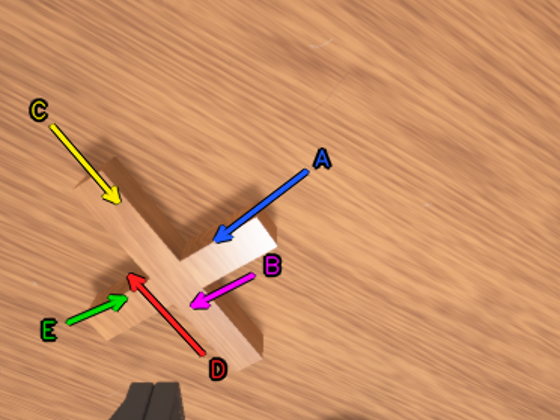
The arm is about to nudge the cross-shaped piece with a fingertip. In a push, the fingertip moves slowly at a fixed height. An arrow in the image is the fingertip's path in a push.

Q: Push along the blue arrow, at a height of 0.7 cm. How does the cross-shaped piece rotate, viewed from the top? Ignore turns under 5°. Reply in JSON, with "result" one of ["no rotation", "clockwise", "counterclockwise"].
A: {"result": "no rotation"}

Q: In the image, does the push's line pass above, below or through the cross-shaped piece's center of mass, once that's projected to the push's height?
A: Through it

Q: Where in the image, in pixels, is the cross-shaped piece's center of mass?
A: (180, 272)

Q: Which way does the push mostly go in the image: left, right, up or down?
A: left

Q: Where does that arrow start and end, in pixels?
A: From (305, 171) to (217, 239)
